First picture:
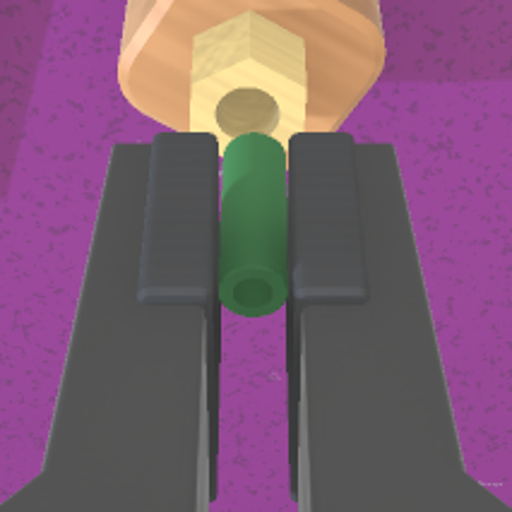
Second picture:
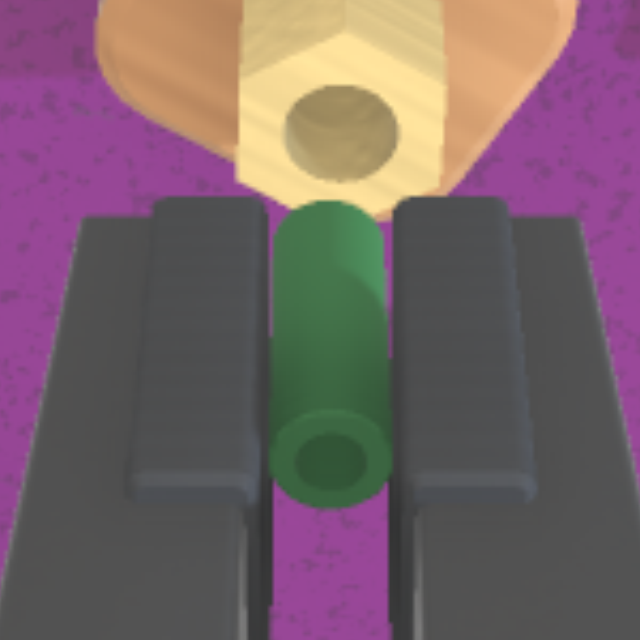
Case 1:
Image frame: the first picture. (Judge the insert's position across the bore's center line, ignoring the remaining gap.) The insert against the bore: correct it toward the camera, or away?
away
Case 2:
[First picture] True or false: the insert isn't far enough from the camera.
True
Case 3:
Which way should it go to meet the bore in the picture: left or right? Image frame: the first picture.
Left
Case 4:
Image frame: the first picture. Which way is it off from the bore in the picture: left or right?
Right
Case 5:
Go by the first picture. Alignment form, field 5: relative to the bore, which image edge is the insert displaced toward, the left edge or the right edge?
Right edge
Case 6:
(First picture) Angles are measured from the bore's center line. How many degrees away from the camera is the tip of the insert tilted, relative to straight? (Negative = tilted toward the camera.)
-2°
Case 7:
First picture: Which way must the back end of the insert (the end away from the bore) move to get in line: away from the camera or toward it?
Toward it
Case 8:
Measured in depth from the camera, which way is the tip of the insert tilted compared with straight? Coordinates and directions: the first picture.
Toward the camera
